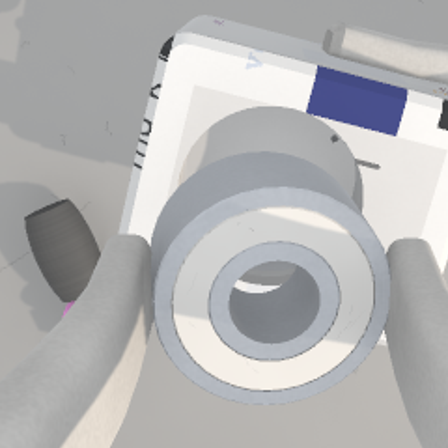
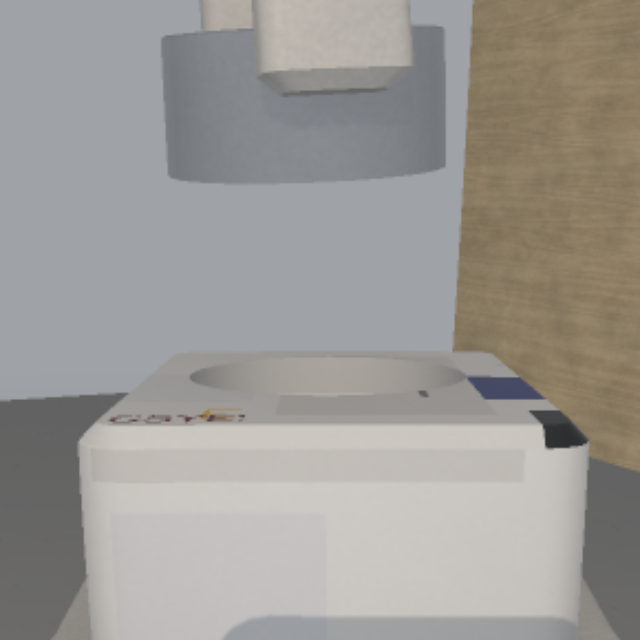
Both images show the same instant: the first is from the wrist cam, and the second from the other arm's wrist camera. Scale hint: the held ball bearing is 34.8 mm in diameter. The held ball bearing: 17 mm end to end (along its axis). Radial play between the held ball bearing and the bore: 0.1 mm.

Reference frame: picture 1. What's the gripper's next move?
Swing the held ball bearing's tail end 8.6 degrees left and 3.8 degrees toward the camera, pivoting on its leading end. Shift the held ball bearing 1.7 mm right and 2.3 mm toward the camera. Then slide it straight in.
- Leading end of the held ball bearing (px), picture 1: (258, 255)
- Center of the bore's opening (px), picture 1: (270, 198)
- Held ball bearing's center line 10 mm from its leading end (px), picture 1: (267, 281)
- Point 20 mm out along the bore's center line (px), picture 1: (269, 230)
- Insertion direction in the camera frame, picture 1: [-0.04, -0.22, 0.97]
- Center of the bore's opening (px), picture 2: (327, 373)
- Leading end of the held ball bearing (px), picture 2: (307, 166)
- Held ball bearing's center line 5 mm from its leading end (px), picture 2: (305, 127)
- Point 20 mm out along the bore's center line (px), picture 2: (327, 215)
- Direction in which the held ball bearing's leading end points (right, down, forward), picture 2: [0.02, 0.92, 0.40]
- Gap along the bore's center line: 26.3 mm
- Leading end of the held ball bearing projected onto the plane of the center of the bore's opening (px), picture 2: (307, 372)
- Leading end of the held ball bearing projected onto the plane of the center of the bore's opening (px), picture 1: (260, 209)
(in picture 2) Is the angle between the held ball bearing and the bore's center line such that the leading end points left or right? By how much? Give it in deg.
Right, 1.9 degrees
